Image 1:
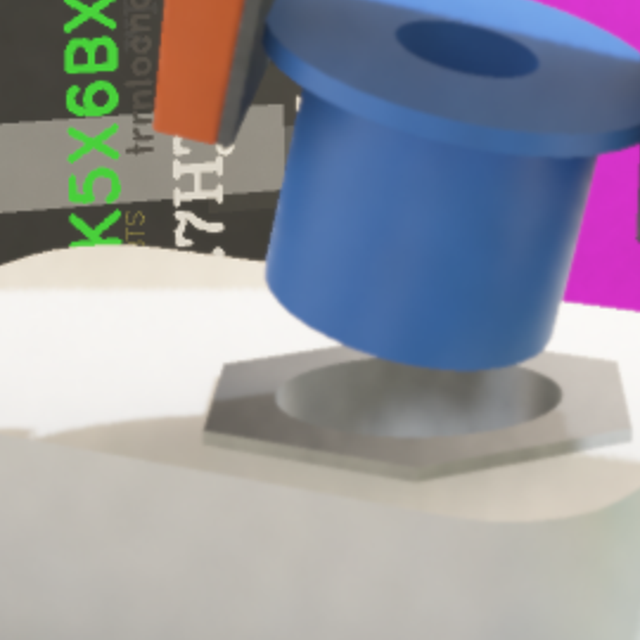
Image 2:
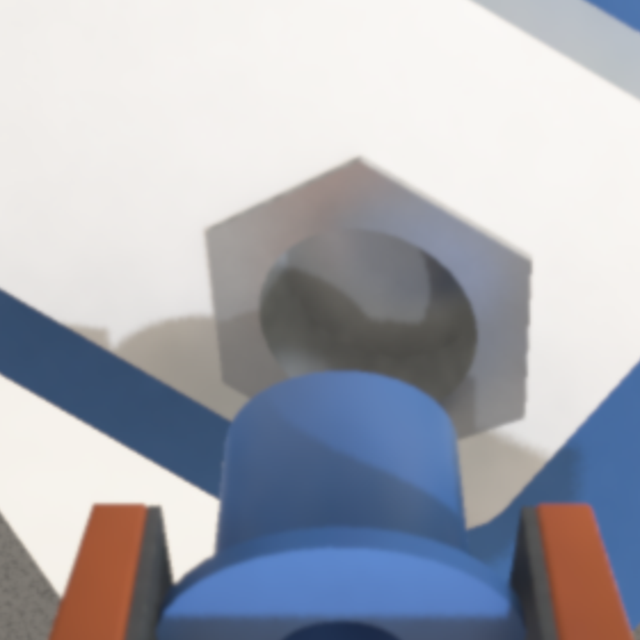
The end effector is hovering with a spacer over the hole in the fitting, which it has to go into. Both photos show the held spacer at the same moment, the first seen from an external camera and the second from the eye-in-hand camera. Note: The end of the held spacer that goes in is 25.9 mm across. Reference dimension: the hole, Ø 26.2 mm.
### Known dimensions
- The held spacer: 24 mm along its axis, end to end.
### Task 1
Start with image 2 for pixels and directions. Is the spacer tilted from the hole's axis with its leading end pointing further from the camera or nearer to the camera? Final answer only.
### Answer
Nearer
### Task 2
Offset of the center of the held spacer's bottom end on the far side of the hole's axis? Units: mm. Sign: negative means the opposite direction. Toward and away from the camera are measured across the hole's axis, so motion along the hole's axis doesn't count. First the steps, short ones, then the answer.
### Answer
Image 2: leading end at (341, 450), hole at (365, 326)
Image 1: leading end at (409, 298), hole at (419, 394)
Let g be the gap along the axis, d the offset away from image 2's camera, and s the offset to the right in image 2
s ≈ 2.1 mm
In image 2 it looks 13.8 mm out along the axis: 0.6 g + 0.8 d - 0.01 s = 13.8
In image 1 it looks 8.3 mm out along the axis: 0.96 g - 0.27 d - 0.09 s = 8.3
Solving: g = 11.3 mm, d = 8.8 mm
Final answer: 8.8
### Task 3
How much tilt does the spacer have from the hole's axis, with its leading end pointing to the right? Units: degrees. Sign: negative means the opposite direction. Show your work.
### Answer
Leading end at (341, 450)
20 mm back along its center line: (341, 619)
If it were straight, that would be at (293, 592)
The difference has a component of 54.9 px to the right
At about 10.5 px/mm, that's 54.9 / 10.5 = 5.2 mm
Its rear end leans asin(5.2 / 20) = 15° that way, so its leading end points to the left
Final answer: -15
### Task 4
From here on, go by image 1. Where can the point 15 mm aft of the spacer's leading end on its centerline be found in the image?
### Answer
(445, 142)
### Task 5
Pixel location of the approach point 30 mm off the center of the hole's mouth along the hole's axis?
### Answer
(416, 69)
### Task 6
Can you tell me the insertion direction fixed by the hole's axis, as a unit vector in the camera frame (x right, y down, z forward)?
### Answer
[0.01, 0.99, 0.14]
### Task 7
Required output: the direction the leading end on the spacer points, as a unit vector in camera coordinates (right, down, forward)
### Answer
[-0.21, 0.93, 0.31]
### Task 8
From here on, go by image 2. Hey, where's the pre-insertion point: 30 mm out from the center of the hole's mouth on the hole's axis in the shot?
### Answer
(297, 512)
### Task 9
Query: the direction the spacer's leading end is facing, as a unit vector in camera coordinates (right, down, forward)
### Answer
[0.00, -0.59, 0.80]
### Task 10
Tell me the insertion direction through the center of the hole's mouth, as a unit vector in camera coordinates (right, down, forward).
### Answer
[0.23, -0.44, 0.87]
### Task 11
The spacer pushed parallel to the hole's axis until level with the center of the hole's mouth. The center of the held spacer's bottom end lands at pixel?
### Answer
(363, 387)
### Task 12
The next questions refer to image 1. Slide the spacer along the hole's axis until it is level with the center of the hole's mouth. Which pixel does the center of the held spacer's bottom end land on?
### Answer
(411, 423)
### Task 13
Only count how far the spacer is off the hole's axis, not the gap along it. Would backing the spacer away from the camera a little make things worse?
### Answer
No
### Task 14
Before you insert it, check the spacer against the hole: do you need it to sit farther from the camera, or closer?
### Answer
Farther
